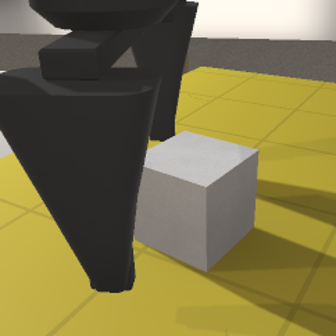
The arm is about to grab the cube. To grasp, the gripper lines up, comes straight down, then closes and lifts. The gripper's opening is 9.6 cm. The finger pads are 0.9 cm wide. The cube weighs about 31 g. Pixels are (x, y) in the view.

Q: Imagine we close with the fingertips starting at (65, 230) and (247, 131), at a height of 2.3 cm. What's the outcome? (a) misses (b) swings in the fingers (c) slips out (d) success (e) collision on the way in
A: d
